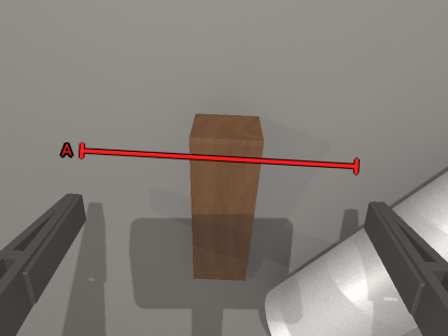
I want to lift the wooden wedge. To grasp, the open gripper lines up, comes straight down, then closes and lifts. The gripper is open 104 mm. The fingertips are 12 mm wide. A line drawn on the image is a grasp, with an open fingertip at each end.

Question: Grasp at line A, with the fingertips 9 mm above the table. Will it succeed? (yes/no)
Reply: yes
